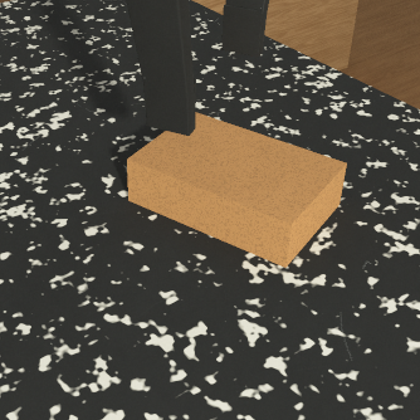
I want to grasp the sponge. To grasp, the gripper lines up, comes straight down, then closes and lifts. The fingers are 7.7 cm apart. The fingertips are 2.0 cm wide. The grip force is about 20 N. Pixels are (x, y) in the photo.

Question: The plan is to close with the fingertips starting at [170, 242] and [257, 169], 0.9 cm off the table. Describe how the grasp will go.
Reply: A finger hits the sponge on the way in.
